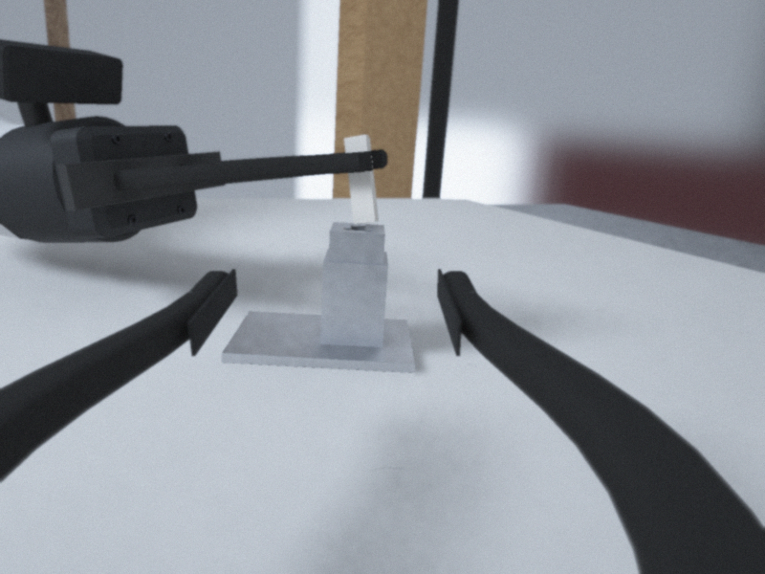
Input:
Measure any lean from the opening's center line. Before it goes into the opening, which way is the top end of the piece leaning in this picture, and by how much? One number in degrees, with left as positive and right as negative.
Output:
10°

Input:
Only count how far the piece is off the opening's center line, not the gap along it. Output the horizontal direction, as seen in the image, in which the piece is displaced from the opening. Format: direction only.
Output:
right

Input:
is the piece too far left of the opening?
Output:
no

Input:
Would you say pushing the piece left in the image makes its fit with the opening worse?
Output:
No

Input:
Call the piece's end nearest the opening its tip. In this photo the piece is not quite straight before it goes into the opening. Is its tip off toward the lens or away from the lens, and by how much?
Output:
Toward the lens, 9°

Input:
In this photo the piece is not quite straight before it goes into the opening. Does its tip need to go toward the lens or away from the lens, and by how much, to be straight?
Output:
Away from the lens, 9°

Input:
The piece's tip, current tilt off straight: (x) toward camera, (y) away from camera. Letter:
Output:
x
